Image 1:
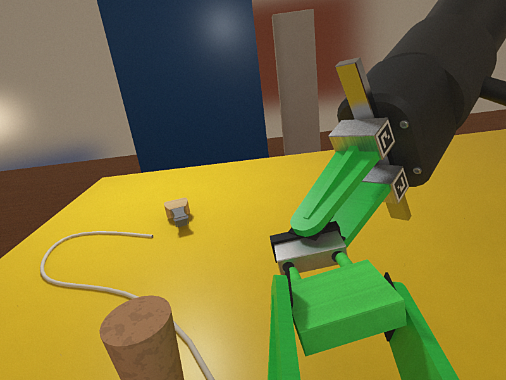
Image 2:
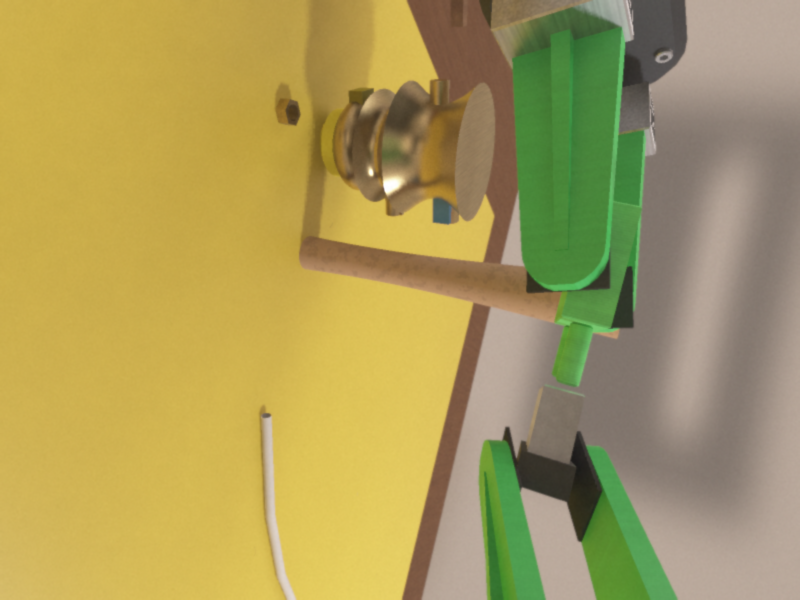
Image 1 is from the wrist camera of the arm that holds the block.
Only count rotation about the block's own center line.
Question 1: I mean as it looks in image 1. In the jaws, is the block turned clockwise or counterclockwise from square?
counterclockwise
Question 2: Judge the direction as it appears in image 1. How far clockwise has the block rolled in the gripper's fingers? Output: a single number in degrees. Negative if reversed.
-19
